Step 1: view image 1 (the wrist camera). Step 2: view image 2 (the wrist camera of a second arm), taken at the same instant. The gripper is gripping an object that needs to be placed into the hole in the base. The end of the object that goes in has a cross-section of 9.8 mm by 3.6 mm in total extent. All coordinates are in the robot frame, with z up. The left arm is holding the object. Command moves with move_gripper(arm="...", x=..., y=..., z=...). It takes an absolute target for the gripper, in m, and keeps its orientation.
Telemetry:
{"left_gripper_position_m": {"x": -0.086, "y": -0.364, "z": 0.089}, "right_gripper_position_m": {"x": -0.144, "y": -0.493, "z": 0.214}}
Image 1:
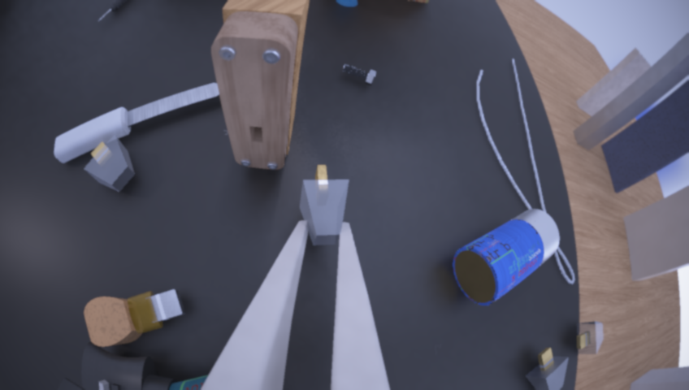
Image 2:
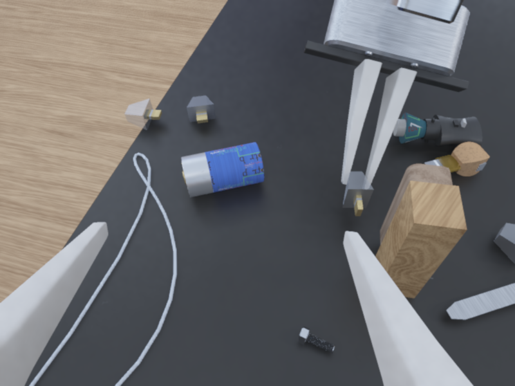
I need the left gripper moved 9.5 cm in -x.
move_gripper(arm="left", x=-0.181, y=-0.364, z=0.089)
